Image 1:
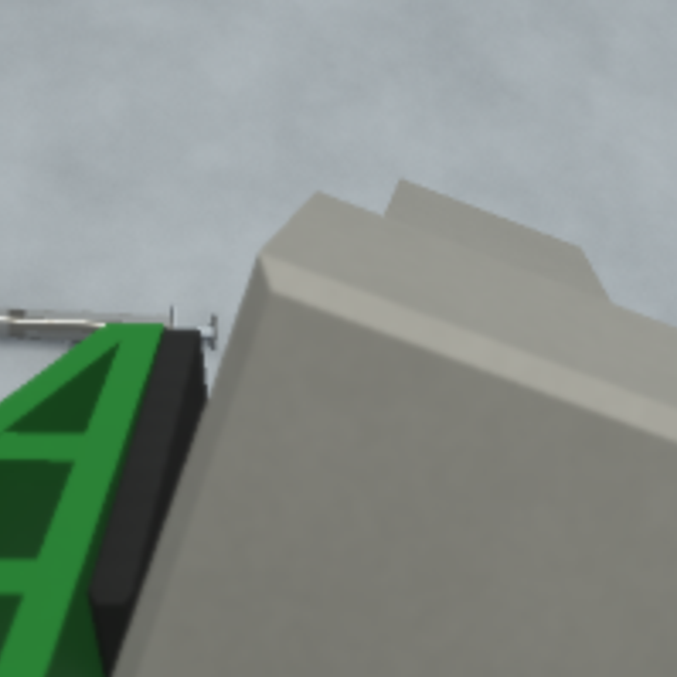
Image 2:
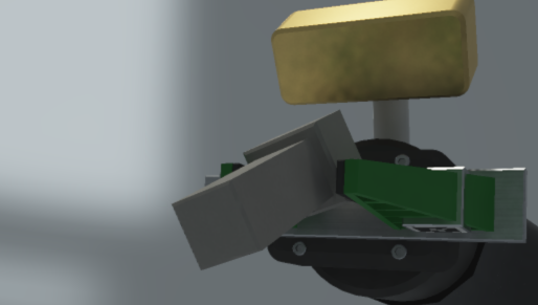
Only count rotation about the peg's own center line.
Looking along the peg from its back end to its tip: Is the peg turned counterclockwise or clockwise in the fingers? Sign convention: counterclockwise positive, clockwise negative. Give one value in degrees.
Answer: -19.4

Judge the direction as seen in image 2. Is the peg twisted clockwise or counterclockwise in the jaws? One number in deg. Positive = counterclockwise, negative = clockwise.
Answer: 19.4
